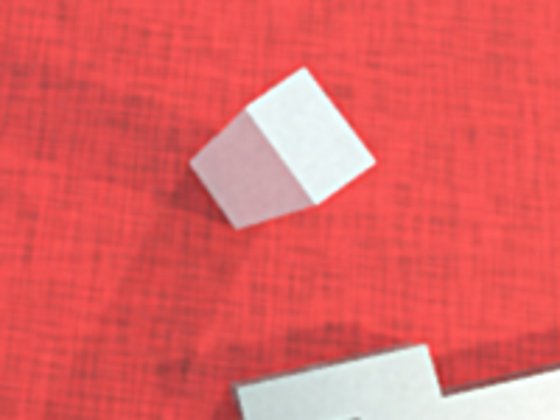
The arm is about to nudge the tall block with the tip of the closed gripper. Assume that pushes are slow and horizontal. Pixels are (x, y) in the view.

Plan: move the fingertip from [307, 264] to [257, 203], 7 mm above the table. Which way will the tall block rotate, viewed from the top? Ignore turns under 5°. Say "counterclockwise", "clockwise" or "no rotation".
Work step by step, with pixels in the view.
In the view, it goes mostly up.
The center of mass is at [264, 162]. Projected to the push's height, it's at [237, 178].
The push's line passes through the center of mass.
Pushing up, through the center of mass, slides it with almost no turn.
Answer: no rotation
